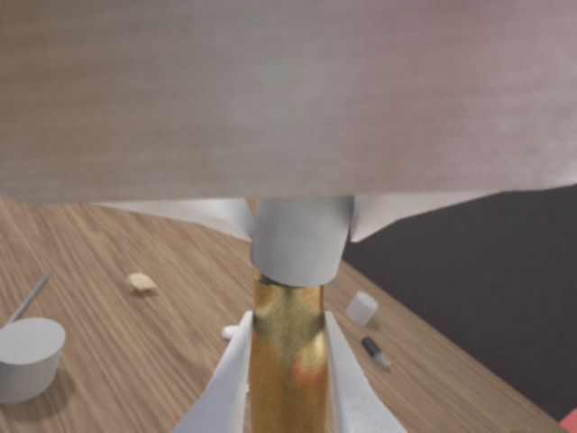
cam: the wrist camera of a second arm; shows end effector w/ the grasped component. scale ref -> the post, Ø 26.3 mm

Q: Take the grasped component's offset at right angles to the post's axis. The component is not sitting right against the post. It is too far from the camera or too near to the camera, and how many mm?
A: Too near to the camera, by 1.9 mm.
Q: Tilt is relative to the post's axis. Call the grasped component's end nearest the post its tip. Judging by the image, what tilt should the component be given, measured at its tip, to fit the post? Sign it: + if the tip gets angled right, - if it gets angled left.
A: 10°
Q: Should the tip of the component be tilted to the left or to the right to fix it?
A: The tip should be tilted to the right.
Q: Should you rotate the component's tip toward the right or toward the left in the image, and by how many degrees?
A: Toward the right, 10°
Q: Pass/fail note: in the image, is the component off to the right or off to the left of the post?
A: Off to the right
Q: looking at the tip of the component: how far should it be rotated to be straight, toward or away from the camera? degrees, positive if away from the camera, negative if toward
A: -2°
